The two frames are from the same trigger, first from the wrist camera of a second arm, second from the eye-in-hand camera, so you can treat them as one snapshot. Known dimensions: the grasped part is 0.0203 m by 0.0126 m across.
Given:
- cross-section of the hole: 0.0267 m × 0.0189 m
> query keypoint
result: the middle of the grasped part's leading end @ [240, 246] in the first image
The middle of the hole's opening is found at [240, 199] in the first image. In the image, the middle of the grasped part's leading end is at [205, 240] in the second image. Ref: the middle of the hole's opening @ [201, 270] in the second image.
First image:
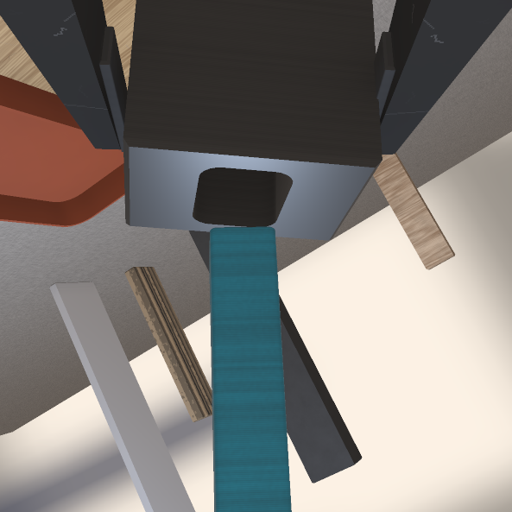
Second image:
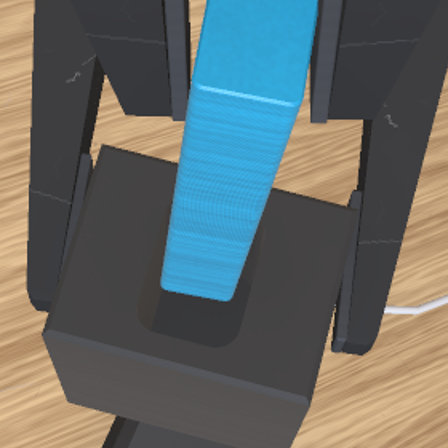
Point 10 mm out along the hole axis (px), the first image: [239, 243]
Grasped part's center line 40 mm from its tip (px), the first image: [248, 449]
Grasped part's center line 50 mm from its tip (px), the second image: [232, 129]
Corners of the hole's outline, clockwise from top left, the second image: [170, 190], [270, 216], [233, 353], [130, 326]
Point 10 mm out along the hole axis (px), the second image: [202, 253]
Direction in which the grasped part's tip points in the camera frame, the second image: [-0.08, 0.28, 0.96]
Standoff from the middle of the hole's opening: 11.5 mm
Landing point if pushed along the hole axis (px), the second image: [204, 260]
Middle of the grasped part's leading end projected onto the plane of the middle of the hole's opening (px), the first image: [241, 195]

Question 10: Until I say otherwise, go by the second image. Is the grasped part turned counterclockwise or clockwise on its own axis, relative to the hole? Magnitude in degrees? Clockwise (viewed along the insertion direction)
Counterclockwise, 5.1°

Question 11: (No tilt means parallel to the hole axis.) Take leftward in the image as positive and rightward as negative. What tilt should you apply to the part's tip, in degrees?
-3.2°

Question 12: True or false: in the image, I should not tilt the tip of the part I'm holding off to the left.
True

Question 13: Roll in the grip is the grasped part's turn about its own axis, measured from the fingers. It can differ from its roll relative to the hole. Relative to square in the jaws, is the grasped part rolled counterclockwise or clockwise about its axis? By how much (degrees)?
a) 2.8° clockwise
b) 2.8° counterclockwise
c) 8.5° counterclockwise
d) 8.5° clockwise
d

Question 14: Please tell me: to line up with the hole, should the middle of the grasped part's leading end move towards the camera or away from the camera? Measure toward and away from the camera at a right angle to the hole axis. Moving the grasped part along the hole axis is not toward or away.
Towards

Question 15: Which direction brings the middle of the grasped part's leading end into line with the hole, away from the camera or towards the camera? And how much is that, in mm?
Towards, 1.9 mm

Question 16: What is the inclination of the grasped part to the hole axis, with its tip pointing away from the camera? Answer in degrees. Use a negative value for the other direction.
0.6

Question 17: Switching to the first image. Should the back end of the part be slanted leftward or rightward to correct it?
It should be slanted leftward.

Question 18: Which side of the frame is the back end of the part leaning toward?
Right

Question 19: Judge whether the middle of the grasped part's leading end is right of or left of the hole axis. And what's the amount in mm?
Right, 0.3 mm
